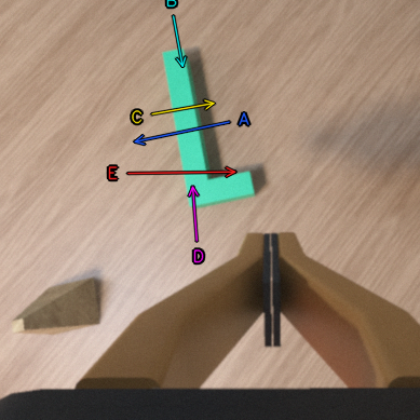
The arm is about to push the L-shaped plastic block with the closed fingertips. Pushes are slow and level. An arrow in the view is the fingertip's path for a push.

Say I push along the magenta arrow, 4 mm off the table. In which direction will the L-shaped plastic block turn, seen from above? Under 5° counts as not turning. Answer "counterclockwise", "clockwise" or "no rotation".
no rotation
